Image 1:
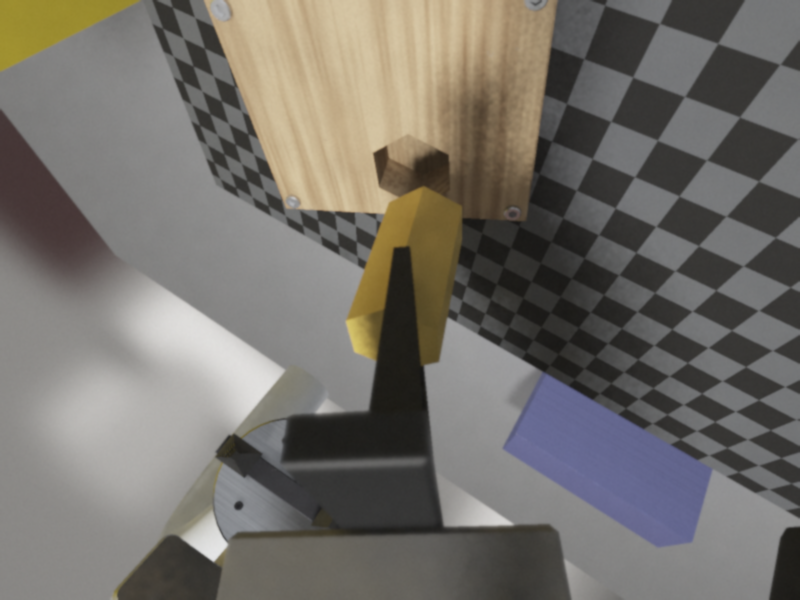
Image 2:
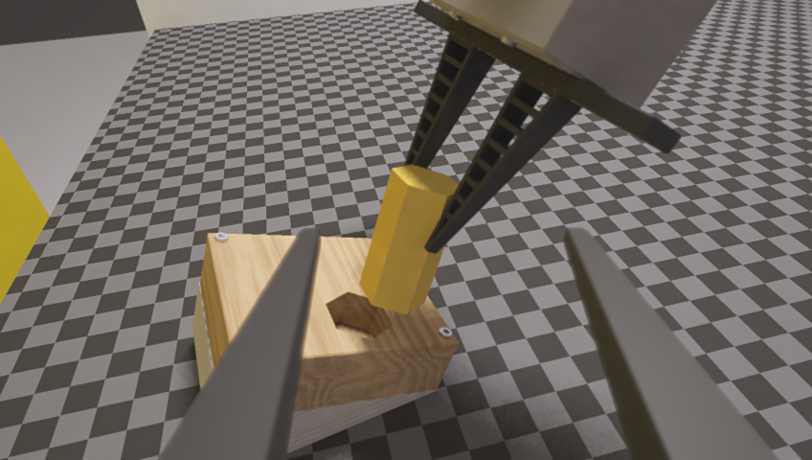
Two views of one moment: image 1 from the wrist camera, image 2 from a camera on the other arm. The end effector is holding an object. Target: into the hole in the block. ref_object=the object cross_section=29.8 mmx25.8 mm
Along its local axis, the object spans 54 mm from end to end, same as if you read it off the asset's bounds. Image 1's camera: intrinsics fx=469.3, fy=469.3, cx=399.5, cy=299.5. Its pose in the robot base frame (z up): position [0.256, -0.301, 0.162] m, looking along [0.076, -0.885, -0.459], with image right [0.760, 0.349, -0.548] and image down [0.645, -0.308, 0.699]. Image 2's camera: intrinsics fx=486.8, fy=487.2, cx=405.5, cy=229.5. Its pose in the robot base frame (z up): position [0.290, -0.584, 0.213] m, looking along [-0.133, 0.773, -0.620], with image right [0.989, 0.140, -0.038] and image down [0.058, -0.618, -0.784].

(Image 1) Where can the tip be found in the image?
[426, 221]

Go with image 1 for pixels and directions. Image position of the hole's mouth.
[412, 172]

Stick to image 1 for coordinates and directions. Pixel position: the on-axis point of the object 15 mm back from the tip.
[418, 249]

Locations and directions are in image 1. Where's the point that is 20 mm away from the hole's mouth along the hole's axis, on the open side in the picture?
[401, 208]

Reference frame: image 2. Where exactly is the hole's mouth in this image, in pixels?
[359, 314]

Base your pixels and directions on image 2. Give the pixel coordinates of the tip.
[392, 293]

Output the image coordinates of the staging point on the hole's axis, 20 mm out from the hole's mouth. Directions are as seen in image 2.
[371, 279]

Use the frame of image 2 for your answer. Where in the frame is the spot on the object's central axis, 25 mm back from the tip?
[407, 243]

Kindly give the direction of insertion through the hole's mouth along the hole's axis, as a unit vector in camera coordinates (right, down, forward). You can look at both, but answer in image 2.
[-0.31, 0.83, 0.46]

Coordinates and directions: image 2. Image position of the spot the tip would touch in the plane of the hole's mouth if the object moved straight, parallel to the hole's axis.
[380, 324]

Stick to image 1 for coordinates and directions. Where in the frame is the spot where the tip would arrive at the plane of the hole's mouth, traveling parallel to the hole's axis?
[433, 188]

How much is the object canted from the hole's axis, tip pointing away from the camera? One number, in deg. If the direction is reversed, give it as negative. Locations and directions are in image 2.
-3

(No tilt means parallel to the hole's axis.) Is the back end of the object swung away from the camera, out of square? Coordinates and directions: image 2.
Yes

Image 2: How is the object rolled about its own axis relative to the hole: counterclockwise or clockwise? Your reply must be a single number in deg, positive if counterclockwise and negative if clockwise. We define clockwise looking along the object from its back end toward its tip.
0

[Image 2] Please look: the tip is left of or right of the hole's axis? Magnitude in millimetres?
right, 10.4 mm

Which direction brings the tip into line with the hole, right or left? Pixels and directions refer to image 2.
left

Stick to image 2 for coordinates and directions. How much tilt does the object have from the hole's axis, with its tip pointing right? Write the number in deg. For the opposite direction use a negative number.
+3

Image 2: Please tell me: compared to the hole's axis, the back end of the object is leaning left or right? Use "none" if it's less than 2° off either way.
left
